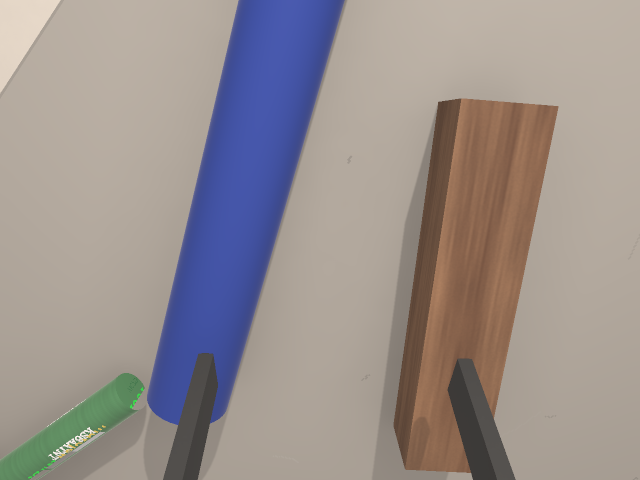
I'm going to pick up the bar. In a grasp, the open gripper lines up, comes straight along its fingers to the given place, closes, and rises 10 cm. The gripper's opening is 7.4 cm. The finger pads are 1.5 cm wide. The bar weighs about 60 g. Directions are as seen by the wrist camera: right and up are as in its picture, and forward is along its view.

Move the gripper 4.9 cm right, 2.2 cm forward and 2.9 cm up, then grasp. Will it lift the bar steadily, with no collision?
Yes
